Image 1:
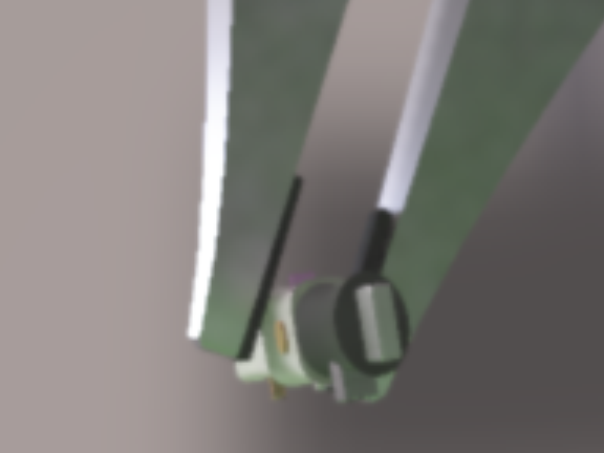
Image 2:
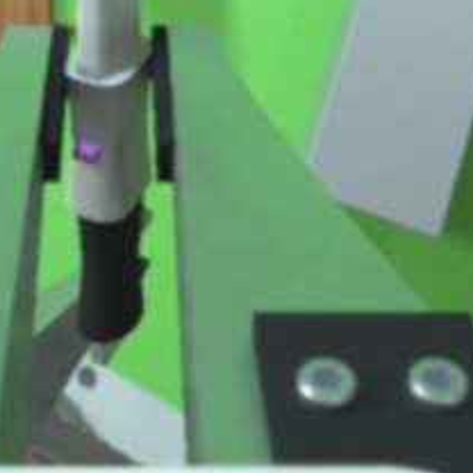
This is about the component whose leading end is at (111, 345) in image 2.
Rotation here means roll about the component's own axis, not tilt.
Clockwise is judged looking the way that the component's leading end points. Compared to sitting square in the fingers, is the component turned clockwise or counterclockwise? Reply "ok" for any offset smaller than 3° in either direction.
Clockwise
